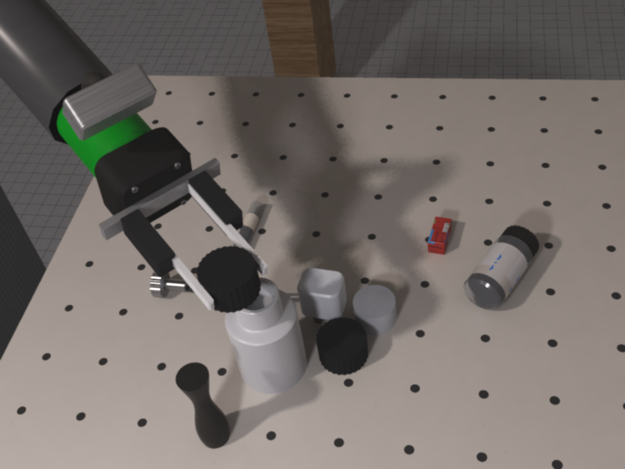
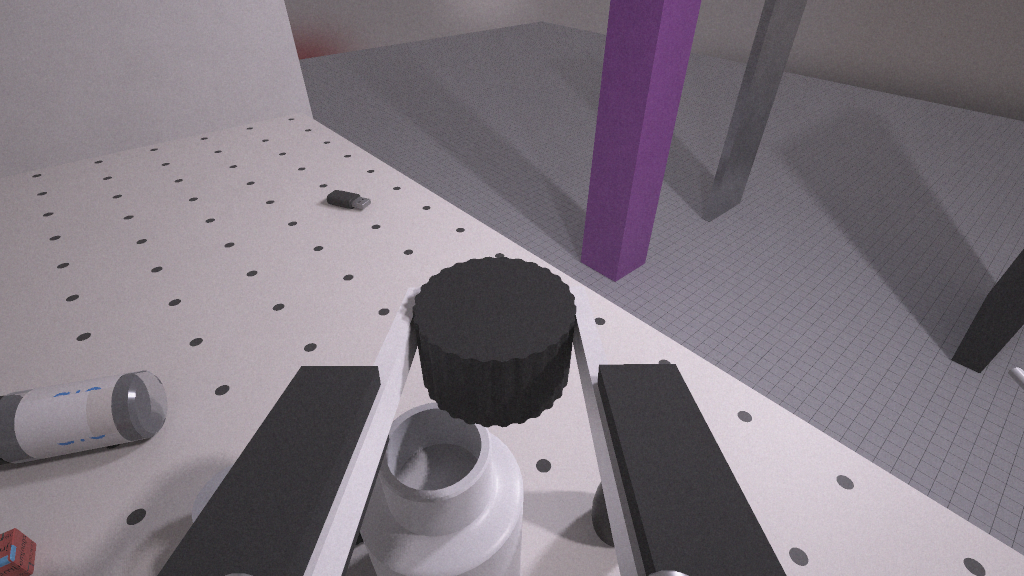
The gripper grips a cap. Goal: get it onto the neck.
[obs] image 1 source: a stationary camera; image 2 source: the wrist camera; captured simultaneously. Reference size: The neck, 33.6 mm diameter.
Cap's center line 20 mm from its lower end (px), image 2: x=495, y=309
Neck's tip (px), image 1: x=255, y=294

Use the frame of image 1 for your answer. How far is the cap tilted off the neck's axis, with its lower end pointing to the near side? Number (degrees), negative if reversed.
0

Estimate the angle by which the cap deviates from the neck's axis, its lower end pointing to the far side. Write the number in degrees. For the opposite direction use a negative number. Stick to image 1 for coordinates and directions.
0

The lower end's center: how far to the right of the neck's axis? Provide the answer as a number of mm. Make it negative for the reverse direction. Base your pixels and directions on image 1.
-14

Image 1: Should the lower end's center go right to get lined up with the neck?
Yes
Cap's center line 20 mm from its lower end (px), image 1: x=226, y=270
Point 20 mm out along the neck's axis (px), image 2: x=427, y=402
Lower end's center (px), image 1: x=232, y=289
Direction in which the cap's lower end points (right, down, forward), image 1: [0.11, 0.68, 0.73]
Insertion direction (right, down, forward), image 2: [-0.01, 0.78, 0.62]

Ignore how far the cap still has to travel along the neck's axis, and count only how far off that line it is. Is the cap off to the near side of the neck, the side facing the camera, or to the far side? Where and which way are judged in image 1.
near

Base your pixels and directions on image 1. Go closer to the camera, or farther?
Farther.
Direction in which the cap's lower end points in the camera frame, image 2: [-0.01, 0.78, 0.62]
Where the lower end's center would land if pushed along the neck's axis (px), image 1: x=239, y=314
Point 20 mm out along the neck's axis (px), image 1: x=250, y=276
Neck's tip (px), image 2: x=434, y=446
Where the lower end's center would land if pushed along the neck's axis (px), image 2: x=497, y=428
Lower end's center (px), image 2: x=496, y=366
